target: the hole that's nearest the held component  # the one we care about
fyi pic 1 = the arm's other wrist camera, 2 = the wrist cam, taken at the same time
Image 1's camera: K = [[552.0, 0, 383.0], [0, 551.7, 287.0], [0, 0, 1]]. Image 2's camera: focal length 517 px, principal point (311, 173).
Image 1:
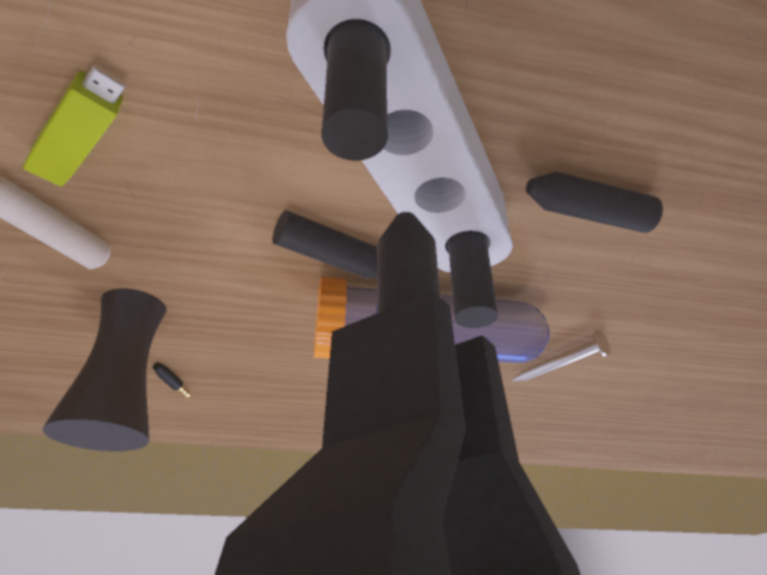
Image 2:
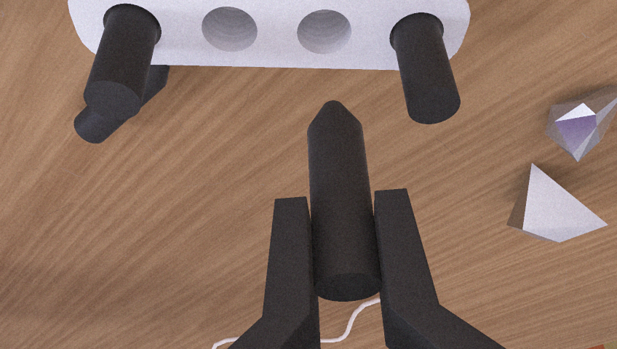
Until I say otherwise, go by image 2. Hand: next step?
It's lined up and straight, so guide it straight in.
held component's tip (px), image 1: (405, 218)
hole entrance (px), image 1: (404, 133)
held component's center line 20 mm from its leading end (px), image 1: (408, 297)
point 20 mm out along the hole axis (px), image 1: (406, 194)
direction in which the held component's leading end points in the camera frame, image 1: [-0.01, -0.83, 0.56]
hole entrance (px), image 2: (324, 32)
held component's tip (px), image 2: (332, 107)
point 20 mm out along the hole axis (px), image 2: (328, 86)
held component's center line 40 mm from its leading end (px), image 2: (346, 267)
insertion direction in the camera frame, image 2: [-0.04, -0.80, 0.60]
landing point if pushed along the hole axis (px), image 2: (326, 31)
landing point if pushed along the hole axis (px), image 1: (402, 132)
